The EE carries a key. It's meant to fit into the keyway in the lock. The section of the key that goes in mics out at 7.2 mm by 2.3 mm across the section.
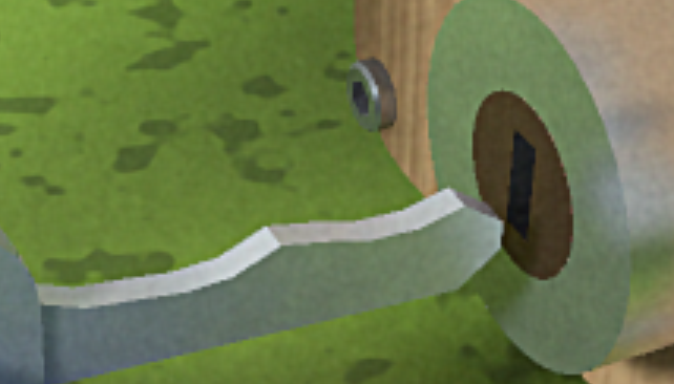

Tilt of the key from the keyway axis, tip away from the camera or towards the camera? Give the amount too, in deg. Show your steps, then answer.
Tip at (493, 226)
30 mm back along its center line: (63, 324)
If it were straight, that would be at (69, 351)
The difference has a component of 0.7 px towards the camera
At about 3.81 px/mm, that's 0.7 / 3.81 = 0.2 mm
Its rear end leans asin(0.2 / 30) = 0° that way
Answer: 0°
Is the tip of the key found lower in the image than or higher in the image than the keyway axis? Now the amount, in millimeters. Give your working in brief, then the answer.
Tip at (493, 226), keyway at (521, 185)
Gap along the axis ≈ 3.9 mm
Pushed straight in, it lands at (543, 211)
Its miss has a component of 31.0 px down in the image
Scale that way ≈ 14.86 px/mm
Offset = 31.0 / 14.86 = 2.1 mm
Answer: 2.1 mm lower
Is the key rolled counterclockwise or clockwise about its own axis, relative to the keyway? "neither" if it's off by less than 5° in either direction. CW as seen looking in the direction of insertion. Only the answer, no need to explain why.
neither
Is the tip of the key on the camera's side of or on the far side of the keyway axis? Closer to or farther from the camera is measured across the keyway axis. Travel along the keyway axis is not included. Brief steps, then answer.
Tip at (493, 226), keyway at (521, 185)
Gap along the axis ≈ 3.9 mm
Pushed straight in, it lands at (543, 211)
Its miss has a component of 14.2 px towards the camera
Scale that way ≈ 6.76 px/mm
Offset = 14.2 / 6.76 = 2.1 mm
Answer: camera's side
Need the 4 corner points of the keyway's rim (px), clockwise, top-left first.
(515, 127), (536, 149), (527, 242), (506, 219)
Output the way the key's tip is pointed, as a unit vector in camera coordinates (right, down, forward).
[0.92, -0.21, 0.31]
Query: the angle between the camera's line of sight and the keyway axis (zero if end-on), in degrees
63
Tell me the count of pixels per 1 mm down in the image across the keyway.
14.8
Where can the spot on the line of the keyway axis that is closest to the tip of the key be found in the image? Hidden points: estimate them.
(471, 200)
